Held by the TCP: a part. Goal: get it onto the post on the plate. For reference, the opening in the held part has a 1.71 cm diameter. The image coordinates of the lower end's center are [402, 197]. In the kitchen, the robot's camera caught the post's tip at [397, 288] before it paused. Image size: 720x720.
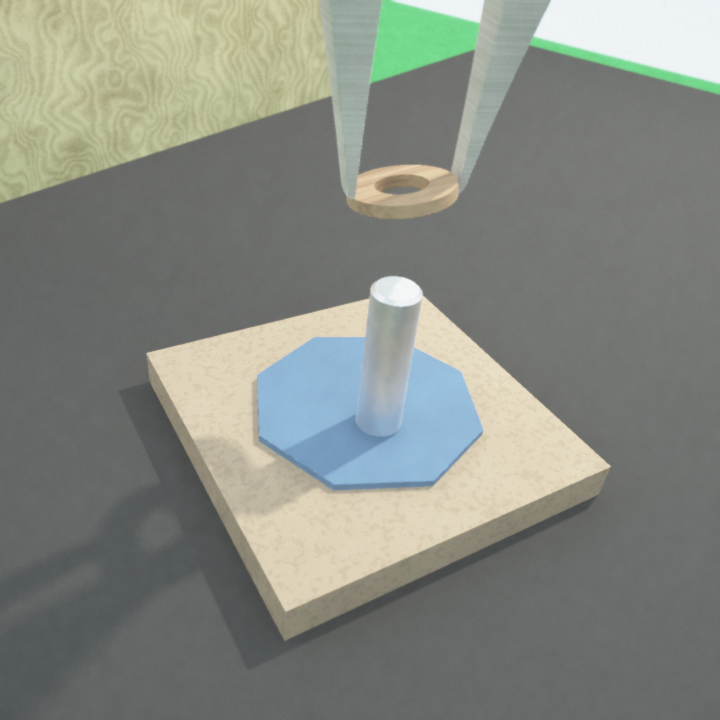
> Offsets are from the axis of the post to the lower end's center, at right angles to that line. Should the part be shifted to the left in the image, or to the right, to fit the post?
It should be shifted to the right.
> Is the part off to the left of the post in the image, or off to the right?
It's off to the left.
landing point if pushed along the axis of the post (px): [393, 261]
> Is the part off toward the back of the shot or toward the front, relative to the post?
Toward the back
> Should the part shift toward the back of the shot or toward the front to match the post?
Toward the front
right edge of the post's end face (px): [419, 291]
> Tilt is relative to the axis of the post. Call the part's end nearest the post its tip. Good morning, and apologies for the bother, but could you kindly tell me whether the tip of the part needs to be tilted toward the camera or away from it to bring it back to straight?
Away
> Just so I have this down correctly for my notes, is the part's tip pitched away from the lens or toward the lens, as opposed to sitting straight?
Toward
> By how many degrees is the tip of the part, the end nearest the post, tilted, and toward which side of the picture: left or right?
10° to the right
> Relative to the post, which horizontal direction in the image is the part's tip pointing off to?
Right
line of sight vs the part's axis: 69°
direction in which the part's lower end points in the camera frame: [0.08, 0.83, 0.56]
